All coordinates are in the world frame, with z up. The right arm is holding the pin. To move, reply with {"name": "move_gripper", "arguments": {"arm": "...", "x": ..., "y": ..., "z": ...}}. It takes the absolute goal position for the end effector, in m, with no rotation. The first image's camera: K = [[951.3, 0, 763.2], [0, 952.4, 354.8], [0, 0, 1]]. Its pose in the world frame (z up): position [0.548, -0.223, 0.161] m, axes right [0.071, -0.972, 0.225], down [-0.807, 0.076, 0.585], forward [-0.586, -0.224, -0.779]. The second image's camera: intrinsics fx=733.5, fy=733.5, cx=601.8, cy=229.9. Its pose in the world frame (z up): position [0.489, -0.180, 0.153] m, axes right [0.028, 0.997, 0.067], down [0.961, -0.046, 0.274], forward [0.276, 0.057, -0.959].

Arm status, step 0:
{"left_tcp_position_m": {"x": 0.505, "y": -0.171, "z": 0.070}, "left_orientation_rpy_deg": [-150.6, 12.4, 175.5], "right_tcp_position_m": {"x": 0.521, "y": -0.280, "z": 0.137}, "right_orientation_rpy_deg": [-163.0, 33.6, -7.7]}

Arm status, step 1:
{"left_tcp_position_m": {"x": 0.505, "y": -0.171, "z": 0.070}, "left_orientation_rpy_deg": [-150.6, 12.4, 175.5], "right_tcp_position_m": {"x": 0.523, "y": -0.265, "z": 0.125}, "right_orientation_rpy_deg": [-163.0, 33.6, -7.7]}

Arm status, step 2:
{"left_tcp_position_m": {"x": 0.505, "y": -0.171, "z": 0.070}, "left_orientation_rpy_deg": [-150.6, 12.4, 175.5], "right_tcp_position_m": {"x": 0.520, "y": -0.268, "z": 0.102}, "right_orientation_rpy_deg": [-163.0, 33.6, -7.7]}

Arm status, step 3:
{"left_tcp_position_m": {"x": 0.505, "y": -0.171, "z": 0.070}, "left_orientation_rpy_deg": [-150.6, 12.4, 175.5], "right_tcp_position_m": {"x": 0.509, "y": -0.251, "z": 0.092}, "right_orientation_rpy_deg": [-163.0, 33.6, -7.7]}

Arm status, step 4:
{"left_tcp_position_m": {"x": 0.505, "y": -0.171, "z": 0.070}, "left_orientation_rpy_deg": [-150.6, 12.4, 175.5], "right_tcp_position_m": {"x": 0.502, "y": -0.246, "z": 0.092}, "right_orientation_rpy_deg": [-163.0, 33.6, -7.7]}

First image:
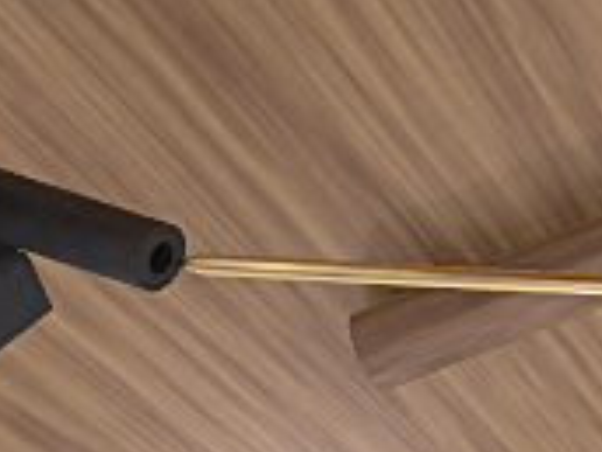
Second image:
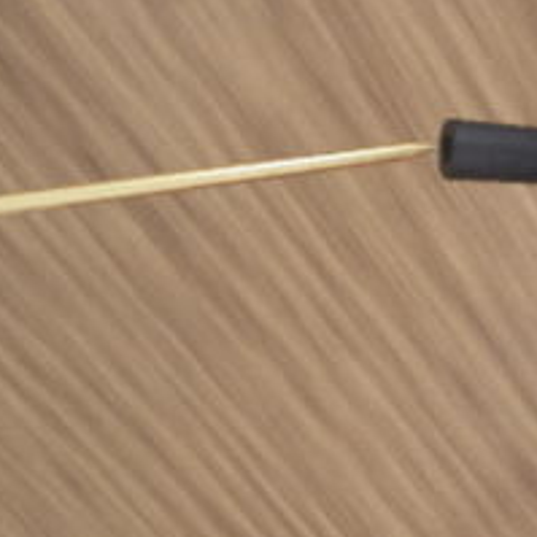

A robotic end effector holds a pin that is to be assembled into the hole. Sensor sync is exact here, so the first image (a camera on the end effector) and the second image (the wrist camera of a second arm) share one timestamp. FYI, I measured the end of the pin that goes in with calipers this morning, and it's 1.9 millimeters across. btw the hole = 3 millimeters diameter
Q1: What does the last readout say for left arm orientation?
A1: [-150.6, 12.4, 175.5]
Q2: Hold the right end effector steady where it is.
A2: {"name": "move_gripper", "arguments": {"arm": "right", "x": 0.502, "y": -0.246, "z": 0.092}}
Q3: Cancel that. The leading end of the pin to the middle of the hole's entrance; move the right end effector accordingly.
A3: {"name": "move_gripper", "arguments": {"arm": "right", "x": 0.502, "y": -0.245, "z": 0.092}}
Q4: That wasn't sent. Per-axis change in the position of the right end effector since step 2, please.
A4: {"x": -0.018, "y": 0.022, "z": -0.010}
